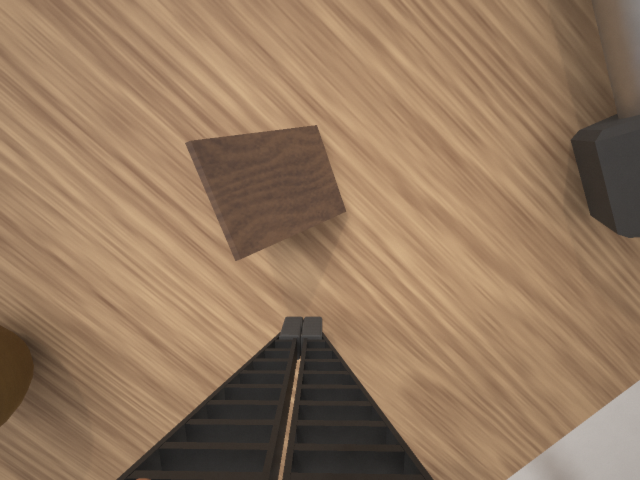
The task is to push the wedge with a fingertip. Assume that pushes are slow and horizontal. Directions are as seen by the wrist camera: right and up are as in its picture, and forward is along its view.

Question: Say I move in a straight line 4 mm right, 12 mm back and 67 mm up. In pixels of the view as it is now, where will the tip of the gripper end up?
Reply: (310, 180)

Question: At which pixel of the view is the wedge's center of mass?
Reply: (271, 189)

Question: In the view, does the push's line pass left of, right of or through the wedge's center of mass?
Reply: Right of it

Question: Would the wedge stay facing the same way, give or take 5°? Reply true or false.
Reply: false

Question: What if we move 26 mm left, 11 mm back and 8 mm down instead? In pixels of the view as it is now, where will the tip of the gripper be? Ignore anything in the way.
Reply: (241, 354)

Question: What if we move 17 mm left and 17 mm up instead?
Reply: (268, 290)
